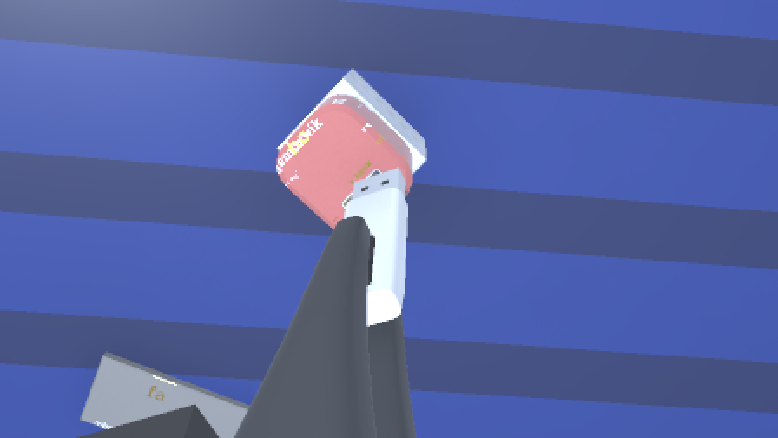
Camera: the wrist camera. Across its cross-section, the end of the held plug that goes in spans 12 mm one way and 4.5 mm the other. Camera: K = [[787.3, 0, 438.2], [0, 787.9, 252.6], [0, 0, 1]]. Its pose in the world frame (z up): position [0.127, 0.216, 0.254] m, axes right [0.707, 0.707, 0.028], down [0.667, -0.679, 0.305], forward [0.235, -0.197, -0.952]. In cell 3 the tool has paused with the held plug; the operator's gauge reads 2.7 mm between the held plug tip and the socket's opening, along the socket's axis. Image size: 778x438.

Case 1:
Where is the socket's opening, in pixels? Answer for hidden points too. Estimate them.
(366, 193)
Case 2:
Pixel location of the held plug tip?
(379, 181)
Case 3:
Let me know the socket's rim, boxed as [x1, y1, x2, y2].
[342, 169, 391, 217]
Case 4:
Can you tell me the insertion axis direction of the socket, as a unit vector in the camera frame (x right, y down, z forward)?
[-0.03, -0.31, 0.95]
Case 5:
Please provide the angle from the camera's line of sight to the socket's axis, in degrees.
14
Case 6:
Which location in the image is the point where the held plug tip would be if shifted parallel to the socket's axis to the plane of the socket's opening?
(380, 179)
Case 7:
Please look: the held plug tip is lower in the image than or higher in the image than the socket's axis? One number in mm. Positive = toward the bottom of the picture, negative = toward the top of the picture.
-4
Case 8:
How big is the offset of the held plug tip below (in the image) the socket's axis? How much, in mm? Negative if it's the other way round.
-4
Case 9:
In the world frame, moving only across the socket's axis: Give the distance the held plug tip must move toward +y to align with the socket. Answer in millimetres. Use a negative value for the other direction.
-5
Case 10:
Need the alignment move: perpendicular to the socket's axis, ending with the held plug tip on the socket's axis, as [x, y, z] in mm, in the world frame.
[0.1, -5.0, 0.0]
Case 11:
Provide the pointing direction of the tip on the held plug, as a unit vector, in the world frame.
[-0.19, 0.21, -0.96]
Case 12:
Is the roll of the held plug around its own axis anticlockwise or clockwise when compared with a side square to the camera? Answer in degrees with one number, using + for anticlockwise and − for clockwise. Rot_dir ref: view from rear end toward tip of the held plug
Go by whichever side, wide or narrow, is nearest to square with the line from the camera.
27
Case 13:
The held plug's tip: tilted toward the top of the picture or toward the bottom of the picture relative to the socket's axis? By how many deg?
16 deg up
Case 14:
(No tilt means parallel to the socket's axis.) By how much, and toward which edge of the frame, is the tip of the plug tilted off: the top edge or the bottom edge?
16° toward the top edge
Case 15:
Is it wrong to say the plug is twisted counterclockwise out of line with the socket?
Yes
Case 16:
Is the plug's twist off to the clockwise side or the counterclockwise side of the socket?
clockwise
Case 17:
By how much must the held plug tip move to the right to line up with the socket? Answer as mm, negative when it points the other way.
-3
